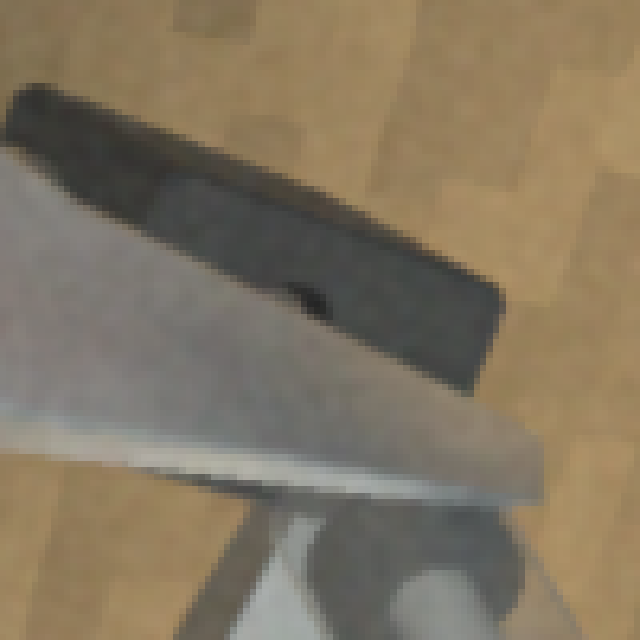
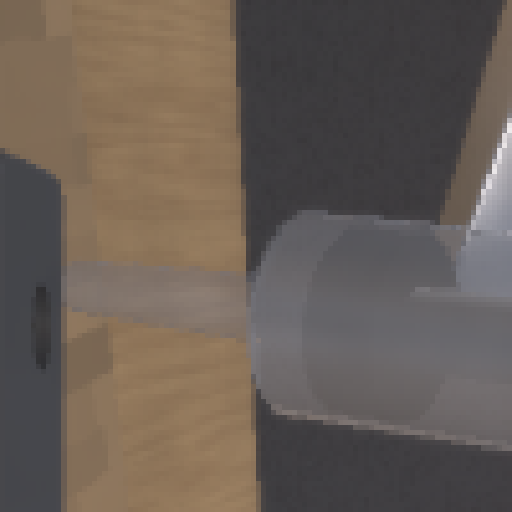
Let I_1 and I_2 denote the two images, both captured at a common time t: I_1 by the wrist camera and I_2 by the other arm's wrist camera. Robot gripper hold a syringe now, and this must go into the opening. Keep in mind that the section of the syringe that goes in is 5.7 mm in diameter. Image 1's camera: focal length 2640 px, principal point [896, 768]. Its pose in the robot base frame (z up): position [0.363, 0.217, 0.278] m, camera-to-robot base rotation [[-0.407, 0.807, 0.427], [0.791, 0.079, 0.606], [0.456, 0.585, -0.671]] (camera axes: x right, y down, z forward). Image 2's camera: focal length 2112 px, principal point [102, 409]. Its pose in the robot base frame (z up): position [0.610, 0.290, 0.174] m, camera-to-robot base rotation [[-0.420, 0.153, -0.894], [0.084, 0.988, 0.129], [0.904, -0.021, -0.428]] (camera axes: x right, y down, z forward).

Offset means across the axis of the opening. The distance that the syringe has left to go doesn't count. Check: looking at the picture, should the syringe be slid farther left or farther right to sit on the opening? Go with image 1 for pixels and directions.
Farther right
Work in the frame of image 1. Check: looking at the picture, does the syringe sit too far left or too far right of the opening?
Too far left
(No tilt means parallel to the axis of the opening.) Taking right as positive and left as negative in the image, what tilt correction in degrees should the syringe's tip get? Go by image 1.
-4°
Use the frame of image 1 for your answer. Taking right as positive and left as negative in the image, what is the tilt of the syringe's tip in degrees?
4°
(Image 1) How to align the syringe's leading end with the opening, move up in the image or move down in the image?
Down
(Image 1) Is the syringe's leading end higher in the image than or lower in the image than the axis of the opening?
Higher
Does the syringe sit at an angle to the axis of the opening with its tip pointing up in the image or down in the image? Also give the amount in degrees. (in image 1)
24° up
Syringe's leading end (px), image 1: [270, 309]
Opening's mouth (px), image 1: [290, 329]
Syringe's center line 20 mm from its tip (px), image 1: [364, 478]
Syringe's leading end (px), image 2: [75, 285]
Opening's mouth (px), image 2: [41, 327]
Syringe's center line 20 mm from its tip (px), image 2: [271, 310]
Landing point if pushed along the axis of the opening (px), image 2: [44, 285]
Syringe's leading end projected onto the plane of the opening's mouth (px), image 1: [256, 300]
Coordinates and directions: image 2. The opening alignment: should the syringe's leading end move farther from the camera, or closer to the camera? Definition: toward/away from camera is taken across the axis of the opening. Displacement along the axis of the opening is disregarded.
Closer
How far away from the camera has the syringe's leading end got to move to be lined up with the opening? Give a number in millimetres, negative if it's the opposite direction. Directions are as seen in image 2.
-1.4
